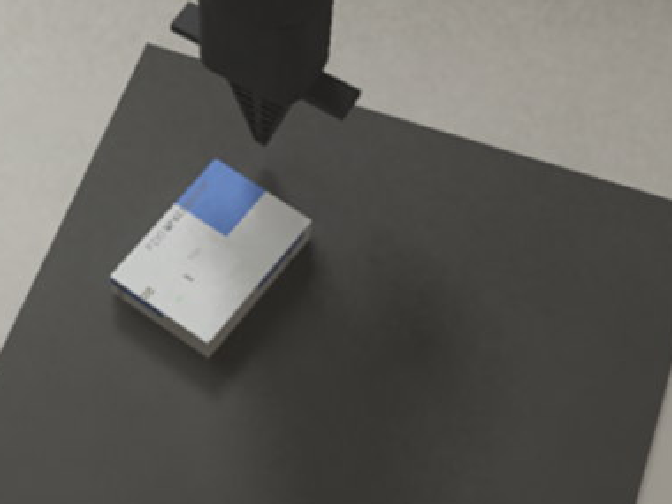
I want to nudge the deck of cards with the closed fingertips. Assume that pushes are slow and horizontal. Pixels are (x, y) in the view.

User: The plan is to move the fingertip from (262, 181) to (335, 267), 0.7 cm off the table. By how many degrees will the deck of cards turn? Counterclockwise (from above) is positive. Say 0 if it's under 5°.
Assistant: -12
